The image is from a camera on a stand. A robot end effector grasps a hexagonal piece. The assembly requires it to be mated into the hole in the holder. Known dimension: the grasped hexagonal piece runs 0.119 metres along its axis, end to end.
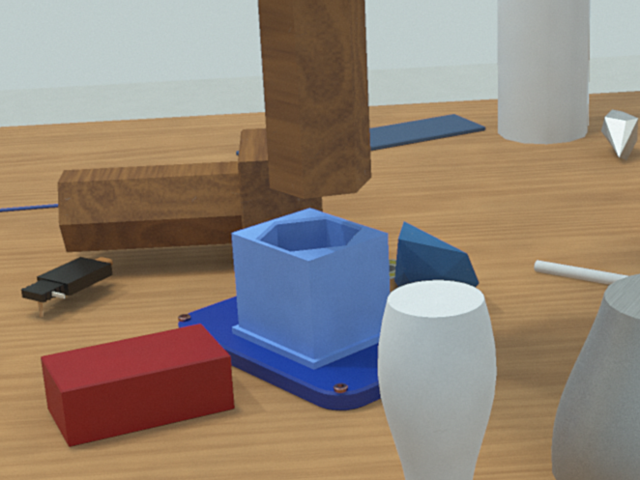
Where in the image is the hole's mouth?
[309, 233]
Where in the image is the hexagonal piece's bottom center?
[321, 182]
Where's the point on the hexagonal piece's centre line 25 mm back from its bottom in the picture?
[317, 118]
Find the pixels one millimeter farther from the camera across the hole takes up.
0.9
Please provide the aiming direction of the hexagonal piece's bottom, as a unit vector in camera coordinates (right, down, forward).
[0.04, 0.92, 0.38]
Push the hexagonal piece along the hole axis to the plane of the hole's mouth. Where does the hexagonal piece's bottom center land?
[323, 234]
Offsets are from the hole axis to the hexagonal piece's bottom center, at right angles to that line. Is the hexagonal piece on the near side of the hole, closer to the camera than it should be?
Yes
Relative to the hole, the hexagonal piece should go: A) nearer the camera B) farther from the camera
B
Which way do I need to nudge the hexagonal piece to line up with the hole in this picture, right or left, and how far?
Left, 5 mm
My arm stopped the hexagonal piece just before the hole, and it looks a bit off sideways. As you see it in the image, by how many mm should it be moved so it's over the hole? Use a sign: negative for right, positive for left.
+5 mm
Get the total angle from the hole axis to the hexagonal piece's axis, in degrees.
0
